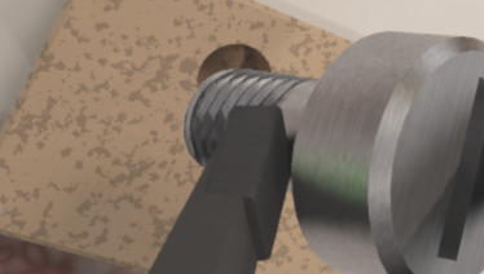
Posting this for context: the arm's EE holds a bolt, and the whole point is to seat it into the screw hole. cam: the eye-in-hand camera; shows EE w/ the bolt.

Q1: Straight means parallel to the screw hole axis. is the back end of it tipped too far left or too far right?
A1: right
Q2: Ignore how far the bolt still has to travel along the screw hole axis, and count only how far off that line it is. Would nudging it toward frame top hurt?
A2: Yes
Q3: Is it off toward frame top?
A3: Yes
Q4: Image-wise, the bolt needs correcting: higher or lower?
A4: Lower
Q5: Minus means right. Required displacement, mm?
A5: -9.7 mm
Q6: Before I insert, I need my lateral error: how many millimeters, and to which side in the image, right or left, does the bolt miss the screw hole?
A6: 9.7 mm, left
